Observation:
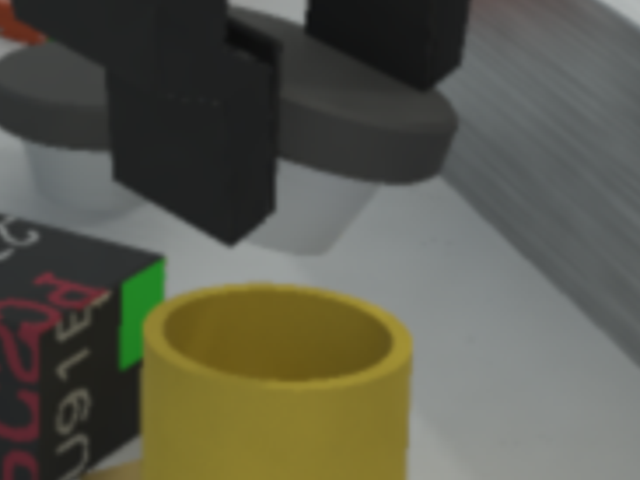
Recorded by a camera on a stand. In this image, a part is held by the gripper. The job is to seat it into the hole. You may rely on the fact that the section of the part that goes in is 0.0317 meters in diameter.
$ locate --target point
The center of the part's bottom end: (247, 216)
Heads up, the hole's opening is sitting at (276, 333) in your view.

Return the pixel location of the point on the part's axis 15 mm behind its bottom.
(283, 119)
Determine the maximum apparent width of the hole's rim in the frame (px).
231
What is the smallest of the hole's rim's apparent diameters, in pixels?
90
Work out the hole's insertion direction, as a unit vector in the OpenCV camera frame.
[0.02, 0.96, 0.26]
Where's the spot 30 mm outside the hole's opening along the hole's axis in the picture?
(283, 131)
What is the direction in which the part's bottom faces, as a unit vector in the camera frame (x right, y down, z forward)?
[-0.29, 0.92, 0.25]
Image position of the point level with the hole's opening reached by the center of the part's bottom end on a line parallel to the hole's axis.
(243, 321)
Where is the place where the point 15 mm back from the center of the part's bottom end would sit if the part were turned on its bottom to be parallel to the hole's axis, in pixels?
(250, 114)
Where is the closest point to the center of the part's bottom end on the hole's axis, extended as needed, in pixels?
(280, 226)
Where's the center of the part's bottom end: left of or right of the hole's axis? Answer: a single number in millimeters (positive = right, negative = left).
-5
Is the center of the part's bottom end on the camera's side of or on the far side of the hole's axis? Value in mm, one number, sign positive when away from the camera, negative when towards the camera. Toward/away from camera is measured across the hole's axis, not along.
4
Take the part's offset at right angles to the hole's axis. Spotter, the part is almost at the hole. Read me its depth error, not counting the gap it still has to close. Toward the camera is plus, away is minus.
-4 mm
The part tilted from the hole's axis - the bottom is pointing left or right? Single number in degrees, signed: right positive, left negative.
-18
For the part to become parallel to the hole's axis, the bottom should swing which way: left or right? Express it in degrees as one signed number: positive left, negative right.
-18
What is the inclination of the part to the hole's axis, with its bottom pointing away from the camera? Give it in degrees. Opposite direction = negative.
-4
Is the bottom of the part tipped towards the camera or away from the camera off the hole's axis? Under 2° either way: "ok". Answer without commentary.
Towards
